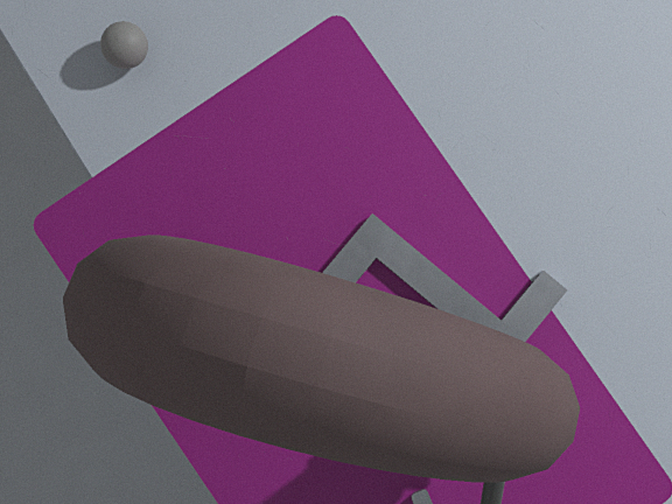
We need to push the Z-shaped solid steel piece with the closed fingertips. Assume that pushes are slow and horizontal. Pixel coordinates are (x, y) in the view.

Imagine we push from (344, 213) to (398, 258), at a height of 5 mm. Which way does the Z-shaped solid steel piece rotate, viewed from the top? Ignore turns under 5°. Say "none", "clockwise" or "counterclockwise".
none
